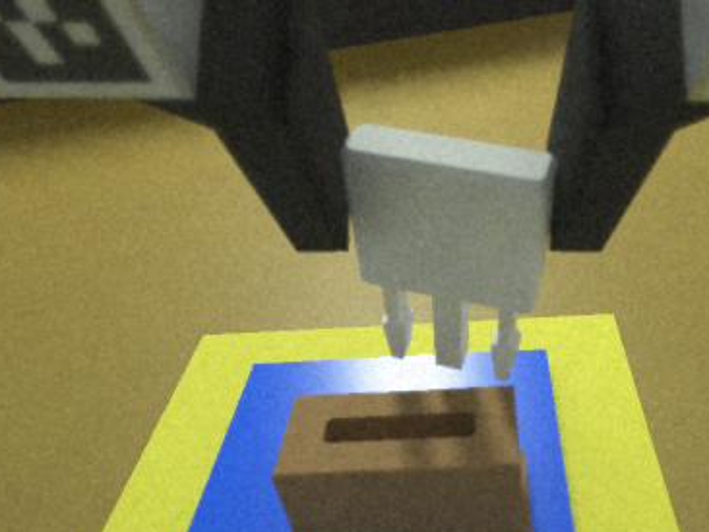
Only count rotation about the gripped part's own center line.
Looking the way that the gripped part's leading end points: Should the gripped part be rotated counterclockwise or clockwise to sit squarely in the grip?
Counterclockwise

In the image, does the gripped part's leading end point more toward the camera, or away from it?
Away

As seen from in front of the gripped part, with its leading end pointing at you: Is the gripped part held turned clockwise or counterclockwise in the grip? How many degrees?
Counterclockwise, 15°
